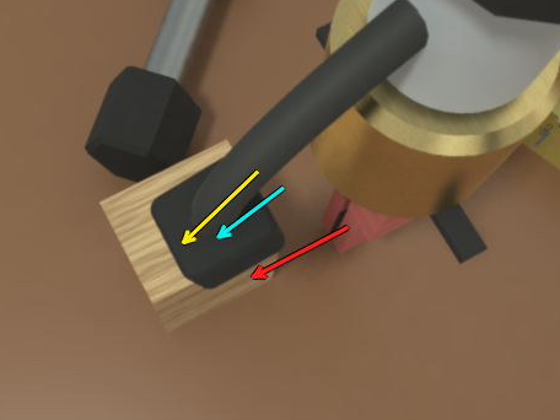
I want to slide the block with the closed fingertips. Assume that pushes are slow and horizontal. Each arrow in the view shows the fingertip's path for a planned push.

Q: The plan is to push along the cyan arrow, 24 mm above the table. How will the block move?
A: It slides along with almost no turn.
